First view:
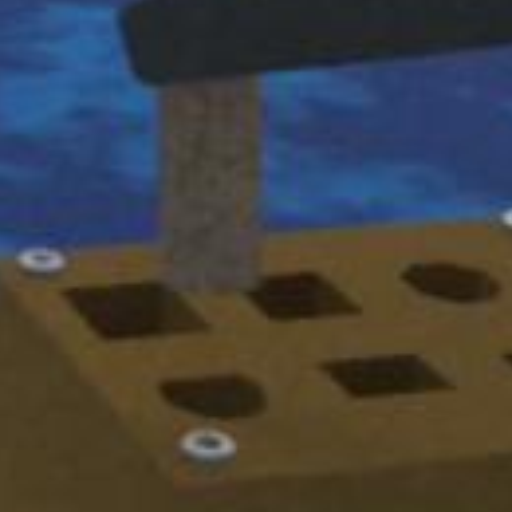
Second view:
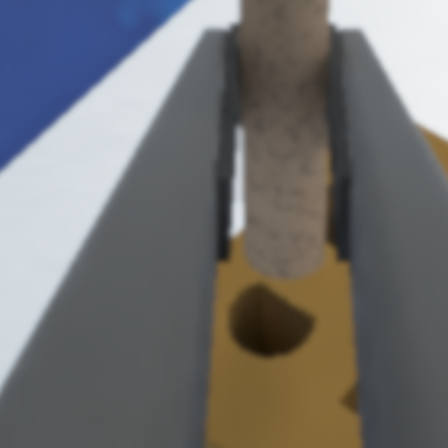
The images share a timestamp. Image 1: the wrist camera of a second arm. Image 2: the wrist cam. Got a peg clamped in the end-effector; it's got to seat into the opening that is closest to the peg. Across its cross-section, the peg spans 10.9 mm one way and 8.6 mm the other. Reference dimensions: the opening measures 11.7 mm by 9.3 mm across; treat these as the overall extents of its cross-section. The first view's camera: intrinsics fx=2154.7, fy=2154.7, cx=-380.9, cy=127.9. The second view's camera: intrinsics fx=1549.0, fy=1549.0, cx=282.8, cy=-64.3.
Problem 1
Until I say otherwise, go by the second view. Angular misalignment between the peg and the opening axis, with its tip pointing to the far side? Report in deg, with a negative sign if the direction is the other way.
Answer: -8

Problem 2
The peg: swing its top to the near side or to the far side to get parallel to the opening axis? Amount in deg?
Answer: 8 degrees to the near side

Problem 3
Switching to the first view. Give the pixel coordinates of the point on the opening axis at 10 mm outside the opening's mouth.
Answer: (222, 310)

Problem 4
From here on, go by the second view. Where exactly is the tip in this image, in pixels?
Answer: (285, 247)

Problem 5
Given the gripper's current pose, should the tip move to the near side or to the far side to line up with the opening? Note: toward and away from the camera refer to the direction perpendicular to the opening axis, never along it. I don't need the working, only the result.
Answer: Near side

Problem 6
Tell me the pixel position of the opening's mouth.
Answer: (270, 317)

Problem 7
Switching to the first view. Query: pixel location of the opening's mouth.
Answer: (212, 392)

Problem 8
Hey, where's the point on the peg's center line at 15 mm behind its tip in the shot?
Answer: (208, 148)

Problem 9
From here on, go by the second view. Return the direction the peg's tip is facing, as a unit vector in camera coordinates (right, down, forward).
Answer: [0.00, 0.81, 0.58]

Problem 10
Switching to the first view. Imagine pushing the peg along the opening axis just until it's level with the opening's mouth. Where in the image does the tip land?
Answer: (199, 375)

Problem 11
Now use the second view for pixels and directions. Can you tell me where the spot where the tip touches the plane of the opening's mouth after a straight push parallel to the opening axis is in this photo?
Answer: (289, 298)

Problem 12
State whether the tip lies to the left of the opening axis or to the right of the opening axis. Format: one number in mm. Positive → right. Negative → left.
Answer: 2.7

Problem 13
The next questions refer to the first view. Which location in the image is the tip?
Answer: (211, 279)

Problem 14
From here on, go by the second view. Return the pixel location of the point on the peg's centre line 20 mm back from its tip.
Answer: (286, 132)

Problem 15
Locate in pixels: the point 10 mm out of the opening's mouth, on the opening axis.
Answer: (266, 275)

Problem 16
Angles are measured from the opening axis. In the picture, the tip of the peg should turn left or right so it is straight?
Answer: right

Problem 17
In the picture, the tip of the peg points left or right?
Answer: left

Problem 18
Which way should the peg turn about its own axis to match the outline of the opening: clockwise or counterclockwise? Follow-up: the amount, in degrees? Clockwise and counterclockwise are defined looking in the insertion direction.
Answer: 21 degrees counterclockwise

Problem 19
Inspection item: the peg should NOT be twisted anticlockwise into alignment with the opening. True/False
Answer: False

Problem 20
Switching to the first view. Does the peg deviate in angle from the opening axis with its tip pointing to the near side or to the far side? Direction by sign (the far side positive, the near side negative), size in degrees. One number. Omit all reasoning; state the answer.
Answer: -6

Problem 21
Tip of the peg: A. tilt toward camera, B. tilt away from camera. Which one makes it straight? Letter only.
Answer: B
